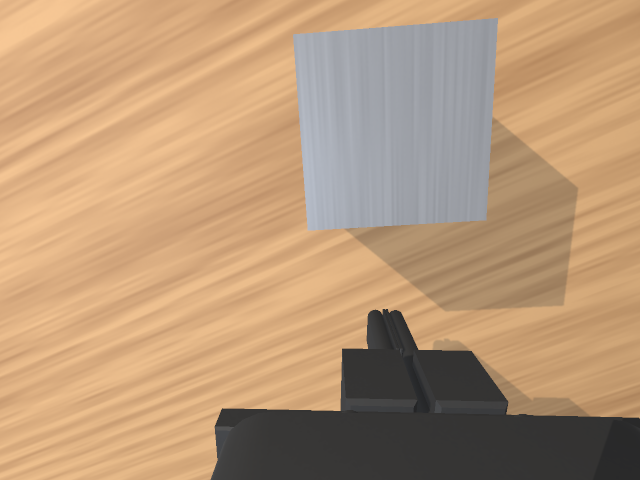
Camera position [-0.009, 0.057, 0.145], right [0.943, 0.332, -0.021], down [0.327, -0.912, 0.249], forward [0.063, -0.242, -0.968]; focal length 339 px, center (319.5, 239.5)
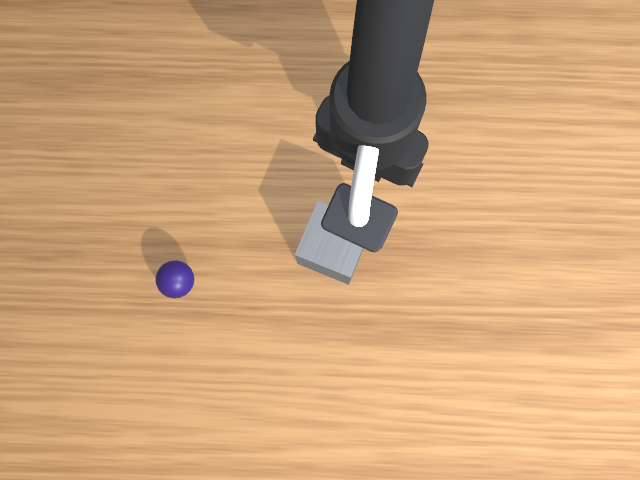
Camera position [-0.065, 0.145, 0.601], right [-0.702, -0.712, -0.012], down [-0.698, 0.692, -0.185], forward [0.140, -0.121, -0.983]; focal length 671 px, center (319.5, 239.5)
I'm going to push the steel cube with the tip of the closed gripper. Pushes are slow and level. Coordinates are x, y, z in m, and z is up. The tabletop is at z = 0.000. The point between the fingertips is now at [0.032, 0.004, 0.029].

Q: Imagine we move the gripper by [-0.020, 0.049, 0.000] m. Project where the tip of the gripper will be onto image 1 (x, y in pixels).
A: [383, 184]

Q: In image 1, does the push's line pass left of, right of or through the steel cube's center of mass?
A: Through it

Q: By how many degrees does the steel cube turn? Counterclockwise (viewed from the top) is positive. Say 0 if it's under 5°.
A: 0

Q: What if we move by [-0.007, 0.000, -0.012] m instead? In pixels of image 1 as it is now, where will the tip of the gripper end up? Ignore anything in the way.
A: [362, 307]

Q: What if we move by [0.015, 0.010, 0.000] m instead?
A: [430, 317]

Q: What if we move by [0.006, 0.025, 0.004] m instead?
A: [429, 278]
